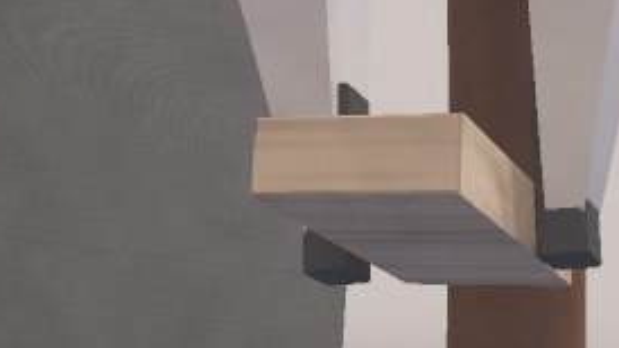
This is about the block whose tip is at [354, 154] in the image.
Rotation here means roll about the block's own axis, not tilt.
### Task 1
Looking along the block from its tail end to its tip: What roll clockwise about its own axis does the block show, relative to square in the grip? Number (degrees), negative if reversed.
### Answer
-4
